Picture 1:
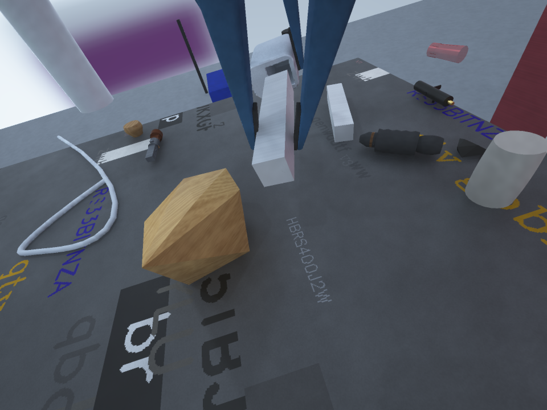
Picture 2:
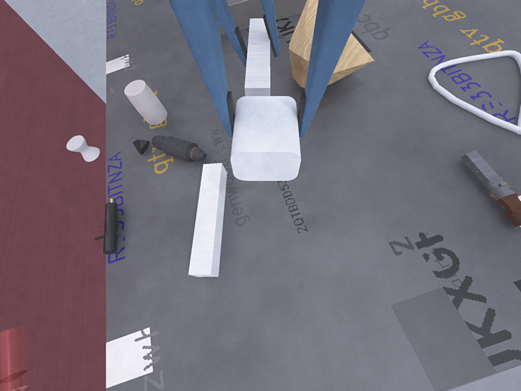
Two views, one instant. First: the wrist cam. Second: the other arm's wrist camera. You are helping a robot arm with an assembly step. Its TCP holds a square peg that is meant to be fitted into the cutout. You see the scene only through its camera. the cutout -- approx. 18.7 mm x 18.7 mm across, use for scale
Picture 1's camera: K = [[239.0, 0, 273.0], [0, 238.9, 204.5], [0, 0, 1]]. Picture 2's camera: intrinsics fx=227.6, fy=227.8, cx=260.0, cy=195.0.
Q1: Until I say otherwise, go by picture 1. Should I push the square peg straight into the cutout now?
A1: Yes. It's lined up and straight, so guide it straight in.

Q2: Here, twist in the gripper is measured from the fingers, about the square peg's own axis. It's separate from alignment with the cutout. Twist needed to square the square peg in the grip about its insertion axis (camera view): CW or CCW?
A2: CW
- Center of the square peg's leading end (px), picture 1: (279, 84)
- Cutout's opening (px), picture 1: (280, 76)
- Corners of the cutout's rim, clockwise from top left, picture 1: (265, 68), (288, 59), (294, 83), (273, 90)
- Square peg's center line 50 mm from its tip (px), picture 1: (277, 122)
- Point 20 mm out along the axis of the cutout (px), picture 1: (279, 88)
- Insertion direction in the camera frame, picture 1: [0.05, -0.79, 0.61]
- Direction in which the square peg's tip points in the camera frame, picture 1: [0.05, -0.79, 0.61]
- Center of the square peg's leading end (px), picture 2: (257, 99)
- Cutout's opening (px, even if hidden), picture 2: (257, 113)
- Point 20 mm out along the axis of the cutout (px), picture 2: (258, 93)
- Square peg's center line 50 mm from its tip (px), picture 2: (259, 58)
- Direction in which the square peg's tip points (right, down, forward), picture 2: [-0.02, 0.87, -0.49]
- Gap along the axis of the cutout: 14.5 mm
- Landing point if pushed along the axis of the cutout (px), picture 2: (257, 113)
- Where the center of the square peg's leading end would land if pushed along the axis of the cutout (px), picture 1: (280, 76)
